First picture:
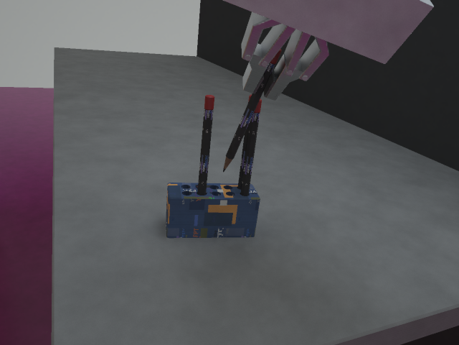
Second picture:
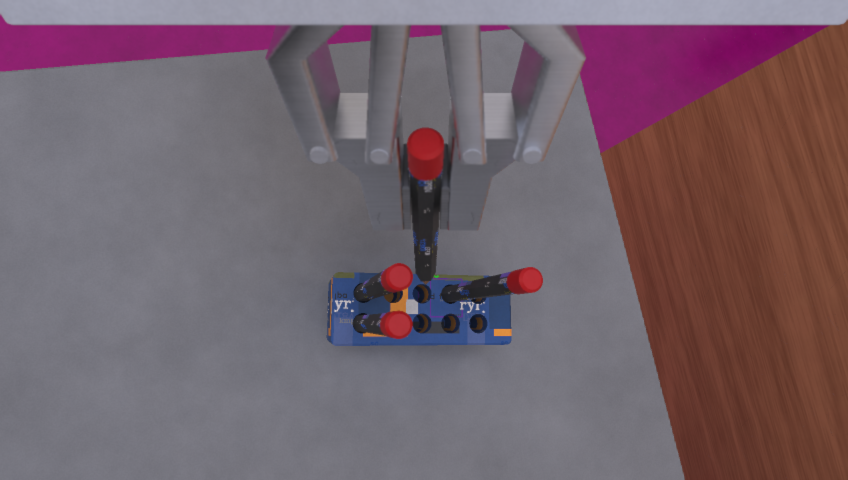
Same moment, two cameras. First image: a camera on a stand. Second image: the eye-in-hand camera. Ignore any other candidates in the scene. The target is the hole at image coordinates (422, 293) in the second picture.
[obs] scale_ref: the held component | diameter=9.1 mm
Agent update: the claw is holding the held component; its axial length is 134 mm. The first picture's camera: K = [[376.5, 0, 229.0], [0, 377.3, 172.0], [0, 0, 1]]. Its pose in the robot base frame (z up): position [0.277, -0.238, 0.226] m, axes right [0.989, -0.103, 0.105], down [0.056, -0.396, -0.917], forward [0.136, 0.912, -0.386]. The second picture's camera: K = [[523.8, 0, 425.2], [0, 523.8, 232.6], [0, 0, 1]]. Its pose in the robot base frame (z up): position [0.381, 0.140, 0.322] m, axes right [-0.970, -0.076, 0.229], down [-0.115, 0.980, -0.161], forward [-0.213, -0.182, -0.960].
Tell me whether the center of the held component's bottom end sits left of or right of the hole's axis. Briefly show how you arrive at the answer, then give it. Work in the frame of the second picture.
Leading end at (425, 283), hole at (422, 293)
Gap along the axis ≈ 26.9 mm
Pushed straight in, it lands at (414, 287)
Its miss has a component of 8.2 px left
Scale that way ≈ 1.83 px/mm
Offset = 8.2 / 1.83 = 4.5 mm
Final answer: left

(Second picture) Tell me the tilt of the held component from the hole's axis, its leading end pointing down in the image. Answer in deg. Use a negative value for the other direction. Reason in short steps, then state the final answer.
Leading end at (425, 283)
50 mm back along its center line: (425, 250)
If it were straight, that would be at (455, 274)
The difference has a component of 24.0 px up in the image
At about 2.54 px/mm, that's 24.0 / 2.54 = 9.4 mm
Its tail end leans asin(9.4 / 50) = 11° that way, so its leading end points down in the image
Final answer: 11

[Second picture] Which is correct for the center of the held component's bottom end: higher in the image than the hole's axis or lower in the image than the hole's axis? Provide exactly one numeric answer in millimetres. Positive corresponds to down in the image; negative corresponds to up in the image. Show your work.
Leading end at (425, 283), hole at (422, 293)
Gap along the axis ≈ 26.9 mm
Pushed straight in, it lands at (414, 287)
Its miss has a component of 6.5 px up in the image
Scale that way ≈ 1.89 px/mm
Offset = 6.5 / 1.89 = 3.4 mm
Final answer: -3.4

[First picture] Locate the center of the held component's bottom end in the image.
(223, 171)

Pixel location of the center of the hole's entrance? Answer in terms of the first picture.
(216, 193)

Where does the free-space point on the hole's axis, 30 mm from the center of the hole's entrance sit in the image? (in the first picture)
(218, 167)

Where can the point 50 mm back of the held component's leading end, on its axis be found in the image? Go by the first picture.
(241, 130)

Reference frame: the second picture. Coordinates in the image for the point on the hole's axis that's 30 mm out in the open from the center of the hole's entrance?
(436, 290)

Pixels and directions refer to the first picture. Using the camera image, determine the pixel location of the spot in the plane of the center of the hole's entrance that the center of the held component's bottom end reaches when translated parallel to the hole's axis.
(220, 195)

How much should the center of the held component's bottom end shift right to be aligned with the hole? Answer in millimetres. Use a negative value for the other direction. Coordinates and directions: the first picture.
-5.1

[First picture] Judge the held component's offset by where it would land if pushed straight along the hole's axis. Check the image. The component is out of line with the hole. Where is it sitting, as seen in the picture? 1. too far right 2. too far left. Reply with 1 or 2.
1
